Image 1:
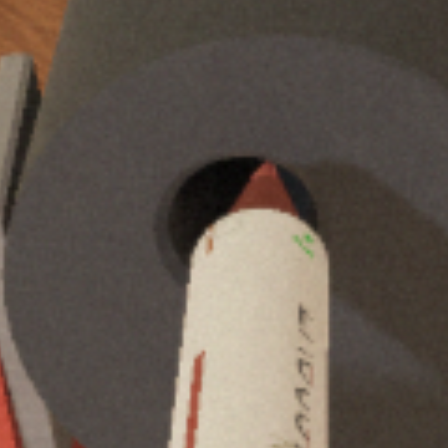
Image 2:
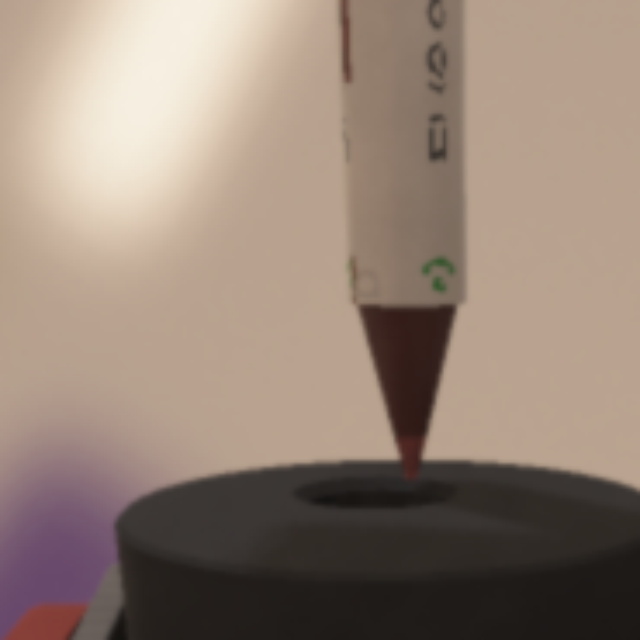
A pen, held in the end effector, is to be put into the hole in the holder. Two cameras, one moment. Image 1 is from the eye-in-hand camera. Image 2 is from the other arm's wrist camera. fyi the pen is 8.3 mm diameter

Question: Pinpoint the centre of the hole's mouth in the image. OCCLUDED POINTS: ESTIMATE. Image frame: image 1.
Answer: (242, 230)

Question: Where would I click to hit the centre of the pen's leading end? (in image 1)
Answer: (267, 168)

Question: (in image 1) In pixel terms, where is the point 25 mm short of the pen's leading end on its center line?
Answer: (251, 397)

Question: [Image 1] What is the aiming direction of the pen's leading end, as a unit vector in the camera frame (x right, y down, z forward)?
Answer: [-0.02, -0.28, 0.96]

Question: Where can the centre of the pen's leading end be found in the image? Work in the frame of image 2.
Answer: (411, 478)

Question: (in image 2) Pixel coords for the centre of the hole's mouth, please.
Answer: (376, 491)

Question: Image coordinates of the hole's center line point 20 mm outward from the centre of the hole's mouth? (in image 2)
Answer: (366, 178)

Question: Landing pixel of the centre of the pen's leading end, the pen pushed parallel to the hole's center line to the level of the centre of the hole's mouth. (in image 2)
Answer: (411, 480)

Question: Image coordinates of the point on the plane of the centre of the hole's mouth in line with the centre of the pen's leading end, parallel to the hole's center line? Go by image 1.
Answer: (267, 167)

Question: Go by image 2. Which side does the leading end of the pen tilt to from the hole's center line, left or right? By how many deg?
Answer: 0°

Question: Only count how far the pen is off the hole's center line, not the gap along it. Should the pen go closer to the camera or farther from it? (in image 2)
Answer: Closer

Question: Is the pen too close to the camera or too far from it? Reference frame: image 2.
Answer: Too far

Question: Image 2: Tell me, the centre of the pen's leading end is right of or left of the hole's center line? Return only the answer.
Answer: right

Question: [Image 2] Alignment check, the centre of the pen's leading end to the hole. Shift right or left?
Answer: left
